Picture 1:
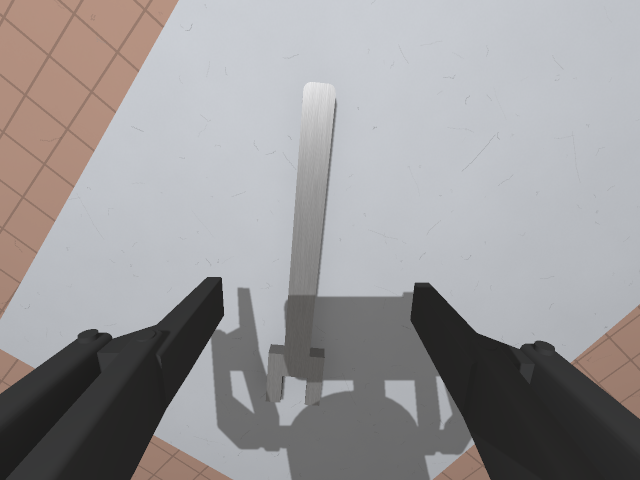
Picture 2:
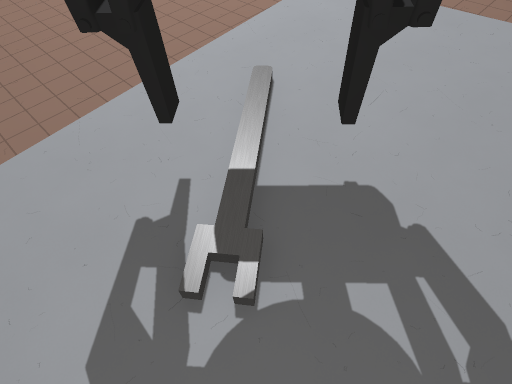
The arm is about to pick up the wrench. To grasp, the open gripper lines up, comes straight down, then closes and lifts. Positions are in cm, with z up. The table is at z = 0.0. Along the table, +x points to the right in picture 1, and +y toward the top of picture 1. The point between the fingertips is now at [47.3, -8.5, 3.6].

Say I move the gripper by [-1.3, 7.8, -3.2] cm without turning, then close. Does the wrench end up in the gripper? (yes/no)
yes

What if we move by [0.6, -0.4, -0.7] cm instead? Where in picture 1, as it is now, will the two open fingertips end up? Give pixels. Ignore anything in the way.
[243, 297] and [420, 302]

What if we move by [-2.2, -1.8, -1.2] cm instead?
[187, 321] and [356, 325]
